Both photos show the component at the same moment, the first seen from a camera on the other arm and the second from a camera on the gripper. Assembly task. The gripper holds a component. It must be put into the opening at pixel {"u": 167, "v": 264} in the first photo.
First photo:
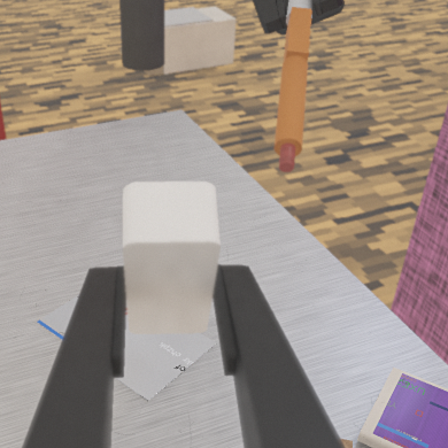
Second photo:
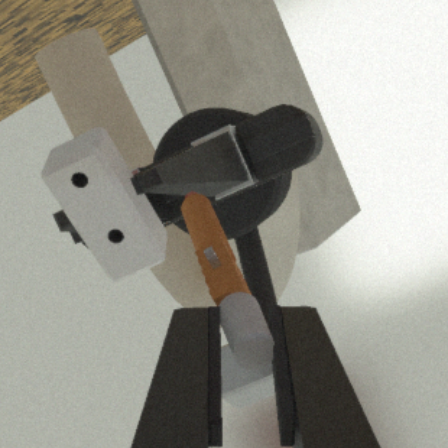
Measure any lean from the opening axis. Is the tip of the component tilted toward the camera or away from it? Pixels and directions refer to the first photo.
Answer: toward

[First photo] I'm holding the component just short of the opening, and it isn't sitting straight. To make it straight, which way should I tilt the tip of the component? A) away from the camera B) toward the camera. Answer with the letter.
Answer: A

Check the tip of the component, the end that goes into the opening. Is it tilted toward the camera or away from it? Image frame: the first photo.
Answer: Toward the camera

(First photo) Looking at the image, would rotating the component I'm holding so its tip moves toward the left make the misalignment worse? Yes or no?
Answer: Yes

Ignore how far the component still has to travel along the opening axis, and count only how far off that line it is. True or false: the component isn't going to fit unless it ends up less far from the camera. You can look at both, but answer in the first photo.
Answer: False

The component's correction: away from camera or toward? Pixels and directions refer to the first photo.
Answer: Away from the camera.

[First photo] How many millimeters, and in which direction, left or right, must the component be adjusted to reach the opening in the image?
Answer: 32.2 mm, left

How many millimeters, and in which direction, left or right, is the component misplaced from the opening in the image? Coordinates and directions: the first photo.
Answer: 32.2 mm, right
